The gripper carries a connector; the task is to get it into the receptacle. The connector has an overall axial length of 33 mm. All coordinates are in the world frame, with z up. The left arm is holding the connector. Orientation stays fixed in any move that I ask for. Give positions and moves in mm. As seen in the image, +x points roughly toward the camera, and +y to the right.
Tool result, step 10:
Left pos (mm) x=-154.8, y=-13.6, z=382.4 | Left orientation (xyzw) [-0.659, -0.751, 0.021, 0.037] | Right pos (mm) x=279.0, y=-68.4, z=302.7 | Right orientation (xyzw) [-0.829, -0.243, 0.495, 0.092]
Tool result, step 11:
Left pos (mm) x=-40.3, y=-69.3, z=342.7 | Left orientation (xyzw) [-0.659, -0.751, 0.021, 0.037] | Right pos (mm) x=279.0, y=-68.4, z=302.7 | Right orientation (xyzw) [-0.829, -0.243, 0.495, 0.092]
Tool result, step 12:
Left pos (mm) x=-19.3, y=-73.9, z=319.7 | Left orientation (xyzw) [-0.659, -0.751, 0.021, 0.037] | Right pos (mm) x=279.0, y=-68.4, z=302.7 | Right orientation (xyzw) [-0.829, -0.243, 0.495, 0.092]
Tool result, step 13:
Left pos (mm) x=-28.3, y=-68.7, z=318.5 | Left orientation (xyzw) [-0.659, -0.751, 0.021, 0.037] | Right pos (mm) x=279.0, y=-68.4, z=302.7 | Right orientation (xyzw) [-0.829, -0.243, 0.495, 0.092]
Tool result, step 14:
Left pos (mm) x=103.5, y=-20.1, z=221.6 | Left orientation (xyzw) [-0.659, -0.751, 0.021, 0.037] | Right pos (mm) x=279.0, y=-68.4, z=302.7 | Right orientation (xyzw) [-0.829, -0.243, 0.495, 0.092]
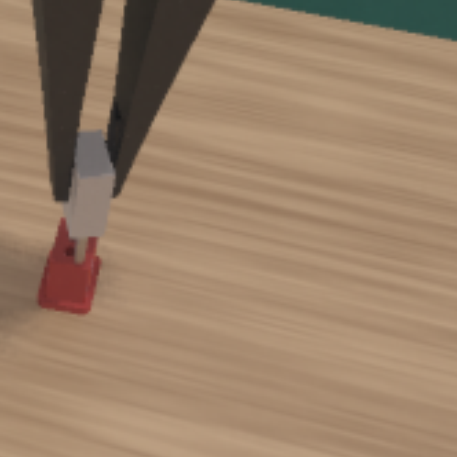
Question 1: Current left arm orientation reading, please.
[-0.659, -0.751, 0.021, 0.037]

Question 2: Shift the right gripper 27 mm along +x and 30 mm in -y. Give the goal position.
x=306.0, y=-98.4, z=302.7
